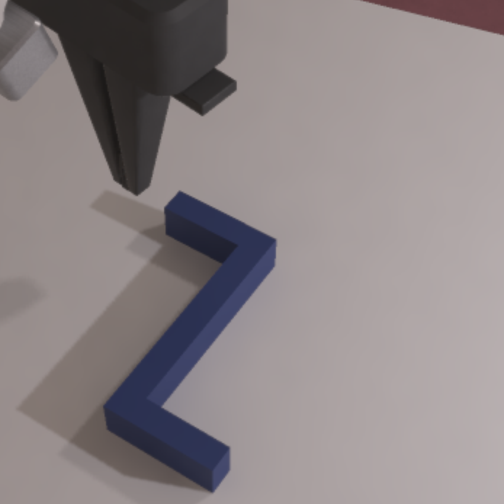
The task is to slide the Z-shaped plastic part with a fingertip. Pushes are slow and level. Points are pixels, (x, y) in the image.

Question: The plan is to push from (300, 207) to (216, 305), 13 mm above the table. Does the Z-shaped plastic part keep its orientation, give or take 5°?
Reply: Yes.
